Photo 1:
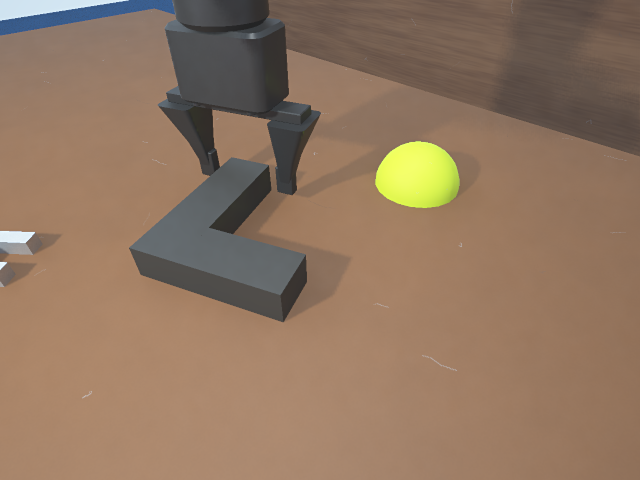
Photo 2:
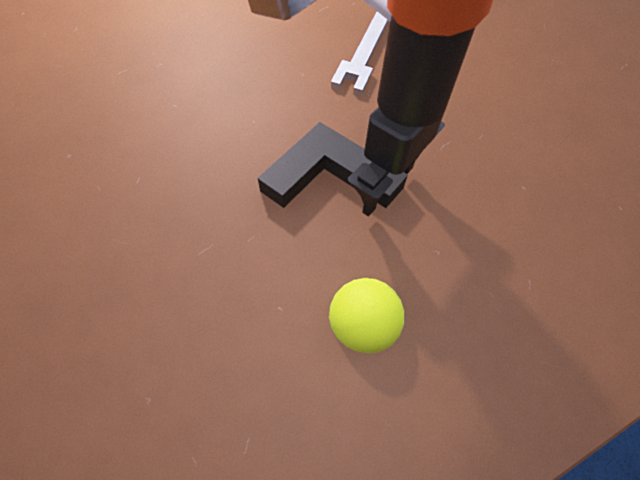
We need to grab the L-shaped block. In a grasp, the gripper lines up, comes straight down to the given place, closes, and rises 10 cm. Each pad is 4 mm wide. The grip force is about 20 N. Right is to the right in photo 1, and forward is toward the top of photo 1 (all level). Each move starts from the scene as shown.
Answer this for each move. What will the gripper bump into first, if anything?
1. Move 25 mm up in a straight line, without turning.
Nothing
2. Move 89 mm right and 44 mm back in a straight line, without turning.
The L-shaped block
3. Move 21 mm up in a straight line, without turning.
Nothing
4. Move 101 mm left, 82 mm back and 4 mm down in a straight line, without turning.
The L-shaped block
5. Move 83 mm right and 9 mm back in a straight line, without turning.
The L-shaped block
